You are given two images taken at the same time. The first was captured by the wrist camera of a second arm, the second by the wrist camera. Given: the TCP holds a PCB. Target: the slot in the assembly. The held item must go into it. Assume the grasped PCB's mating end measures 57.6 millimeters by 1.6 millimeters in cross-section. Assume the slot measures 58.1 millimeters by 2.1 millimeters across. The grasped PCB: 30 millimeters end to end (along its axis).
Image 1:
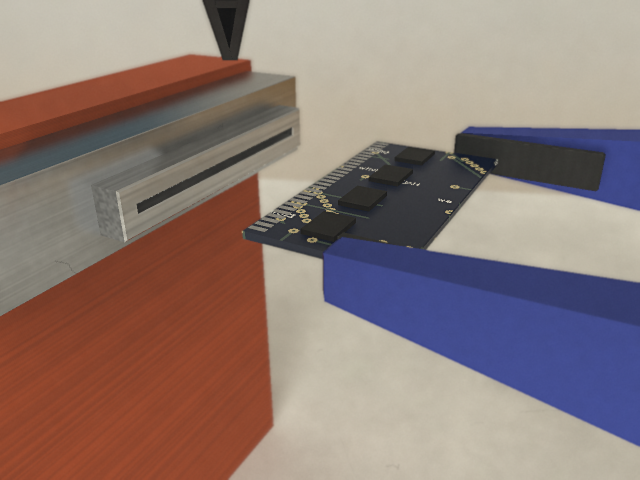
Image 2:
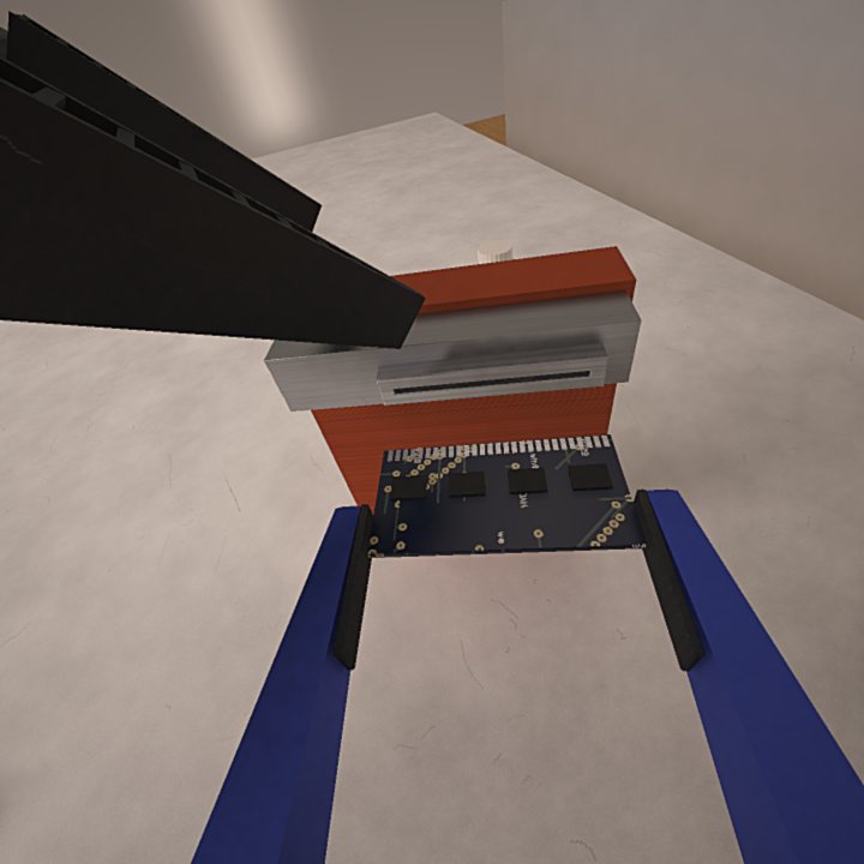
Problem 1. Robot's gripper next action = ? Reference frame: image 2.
It's lined up and straight, so guide it straight in.
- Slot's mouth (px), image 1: [228, 164]
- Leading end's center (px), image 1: [320, 181]
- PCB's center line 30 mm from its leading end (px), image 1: [456, 207]
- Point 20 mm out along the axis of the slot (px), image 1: [301, 178]
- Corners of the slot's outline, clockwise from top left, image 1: [139, 203], [291, 127], [292, 135], [140, 213]
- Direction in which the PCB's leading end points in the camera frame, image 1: [-0.87, -0.21, 0.45]
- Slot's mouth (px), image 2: [488, 383]
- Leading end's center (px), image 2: [493, 444]
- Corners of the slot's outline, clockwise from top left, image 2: [394, 389], [589, 371], [588, 377], [396, 394]
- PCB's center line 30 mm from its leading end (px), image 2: [500, 550]
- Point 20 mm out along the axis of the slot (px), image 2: [492, 431]
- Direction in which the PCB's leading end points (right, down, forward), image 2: [0.05, -0.72, 0.69]
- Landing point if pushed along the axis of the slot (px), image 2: [488, 382]
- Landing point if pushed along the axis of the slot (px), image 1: [227, 163]
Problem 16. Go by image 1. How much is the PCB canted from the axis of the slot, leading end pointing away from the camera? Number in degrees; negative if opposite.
0
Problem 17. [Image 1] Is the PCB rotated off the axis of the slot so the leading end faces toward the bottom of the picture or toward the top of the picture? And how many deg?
0°
